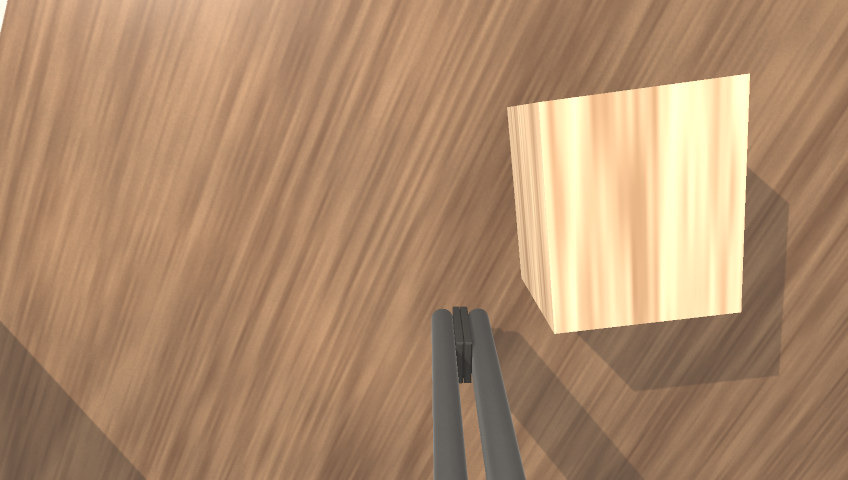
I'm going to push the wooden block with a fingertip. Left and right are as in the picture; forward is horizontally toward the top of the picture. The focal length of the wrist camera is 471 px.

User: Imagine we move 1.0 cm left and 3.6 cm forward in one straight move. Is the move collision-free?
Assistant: Yes
